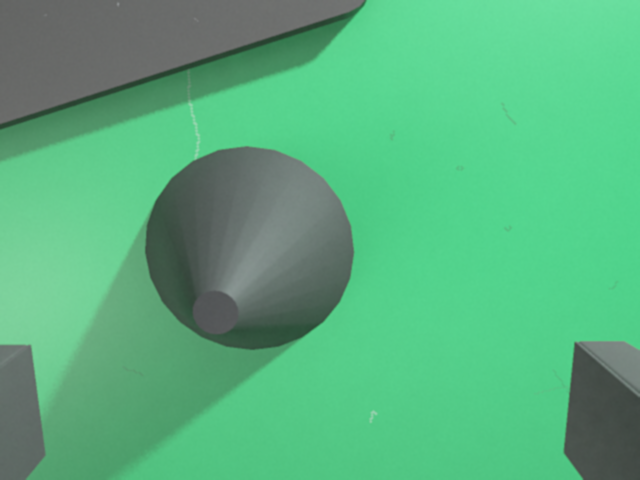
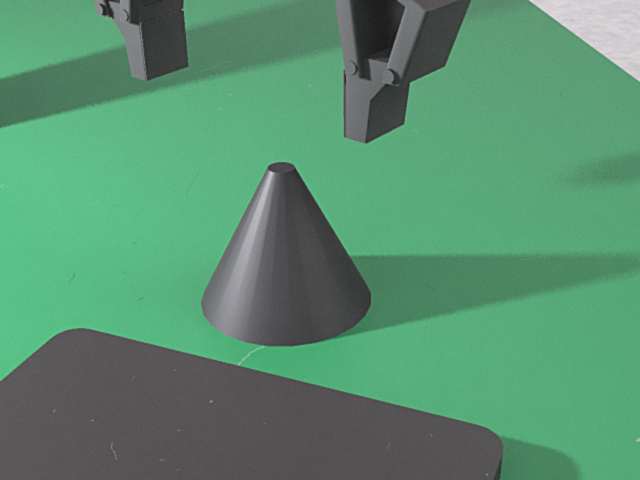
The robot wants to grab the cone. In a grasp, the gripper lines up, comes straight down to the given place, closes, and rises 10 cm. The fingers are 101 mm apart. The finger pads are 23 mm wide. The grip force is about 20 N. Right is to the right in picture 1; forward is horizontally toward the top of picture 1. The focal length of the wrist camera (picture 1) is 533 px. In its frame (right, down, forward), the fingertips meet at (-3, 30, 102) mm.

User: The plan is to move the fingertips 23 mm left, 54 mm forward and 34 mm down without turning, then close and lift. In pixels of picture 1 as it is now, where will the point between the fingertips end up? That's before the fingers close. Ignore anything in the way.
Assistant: (205, 111)

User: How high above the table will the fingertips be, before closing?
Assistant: 43 mm

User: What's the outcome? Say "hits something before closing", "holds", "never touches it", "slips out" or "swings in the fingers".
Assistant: never touches it
